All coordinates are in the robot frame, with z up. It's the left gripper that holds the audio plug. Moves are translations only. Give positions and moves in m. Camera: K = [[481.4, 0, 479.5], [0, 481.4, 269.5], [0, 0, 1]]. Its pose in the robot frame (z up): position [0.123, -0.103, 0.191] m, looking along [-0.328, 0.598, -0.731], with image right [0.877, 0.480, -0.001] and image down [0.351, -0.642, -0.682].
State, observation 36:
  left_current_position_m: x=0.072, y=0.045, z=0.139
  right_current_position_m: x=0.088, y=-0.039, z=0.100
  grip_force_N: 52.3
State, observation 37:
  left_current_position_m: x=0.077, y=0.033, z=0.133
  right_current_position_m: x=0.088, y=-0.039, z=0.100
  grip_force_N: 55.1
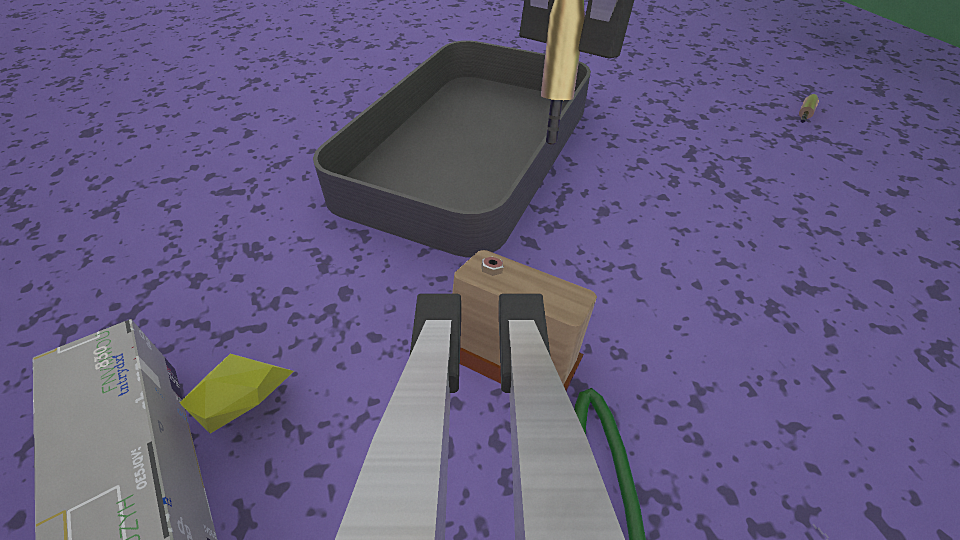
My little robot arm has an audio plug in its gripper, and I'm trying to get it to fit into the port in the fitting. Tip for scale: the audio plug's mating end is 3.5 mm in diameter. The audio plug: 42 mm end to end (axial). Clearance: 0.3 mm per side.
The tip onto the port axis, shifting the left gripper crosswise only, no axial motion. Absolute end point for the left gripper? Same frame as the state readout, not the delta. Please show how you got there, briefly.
Now at x=0.077, y=0.033, z=0.133
Move by x=-0.020, y=0.018, z=-0.005
x: 0.077 - 0.020 = 0.057
y: 0.033 + 0.018 = 0.051
z: 0.133 - 0.005 = 0.128
Final answer: x=0.057, y=0.051, z=0.128
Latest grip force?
55.1 N
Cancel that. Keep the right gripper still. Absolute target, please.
x=0.088, y=-0.039, z=0.100
